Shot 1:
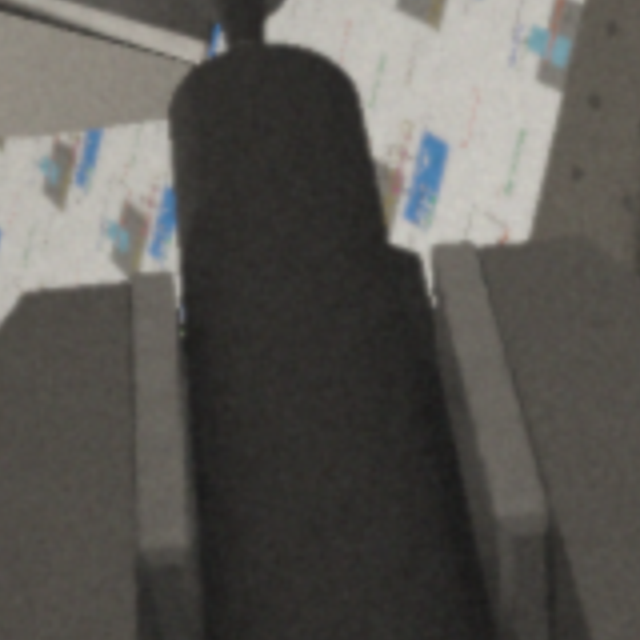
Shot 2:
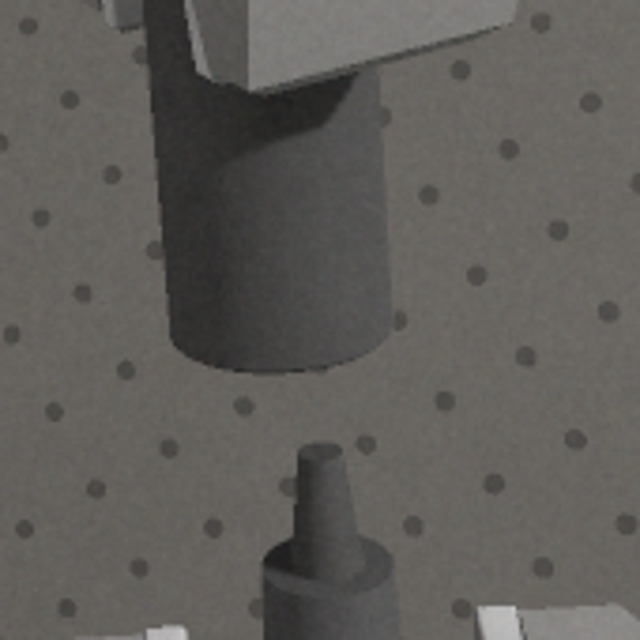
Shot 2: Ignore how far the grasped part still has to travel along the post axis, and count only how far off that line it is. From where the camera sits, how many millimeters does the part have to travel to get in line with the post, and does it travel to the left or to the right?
1.6 mm, to the right
